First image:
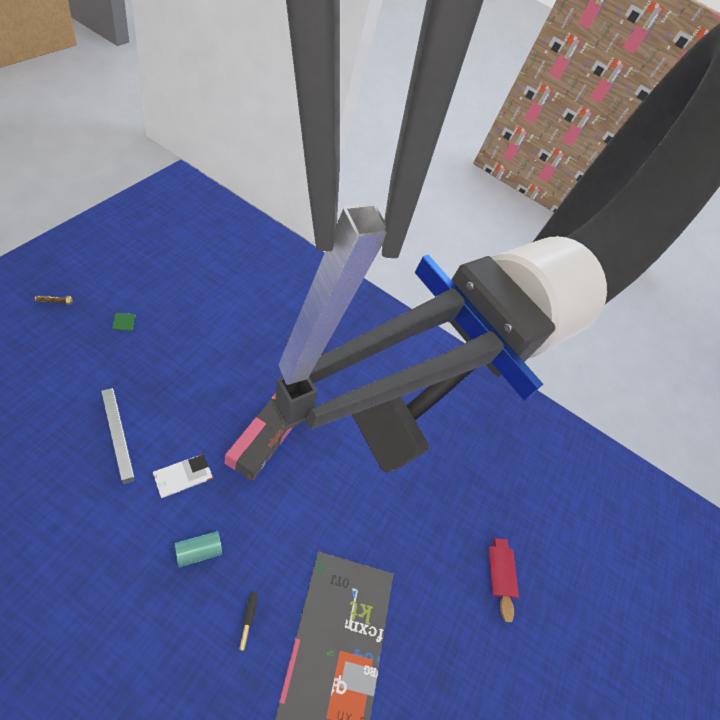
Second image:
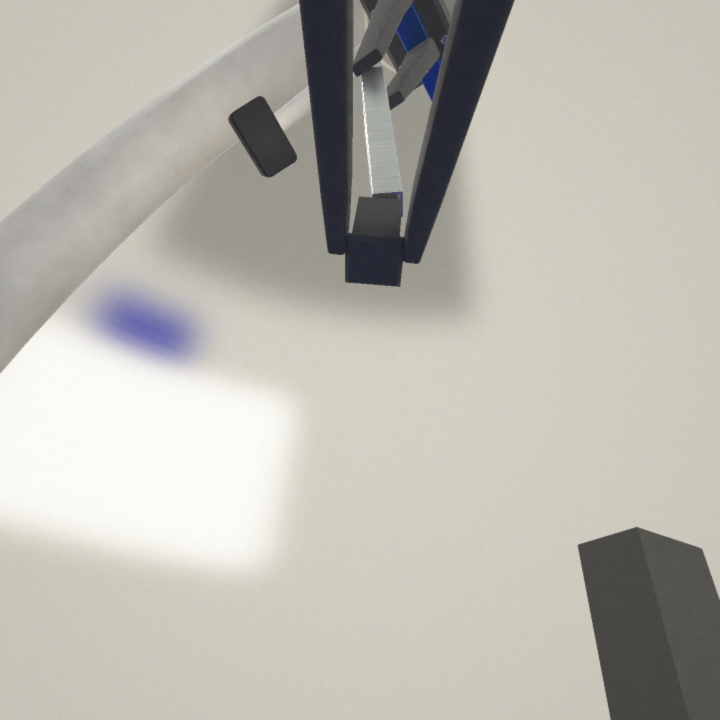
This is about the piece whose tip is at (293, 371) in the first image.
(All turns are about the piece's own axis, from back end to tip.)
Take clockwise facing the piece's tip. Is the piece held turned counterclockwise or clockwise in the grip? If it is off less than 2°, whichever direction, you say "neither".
clockwise

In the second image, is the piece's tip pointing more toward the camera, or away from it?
toward
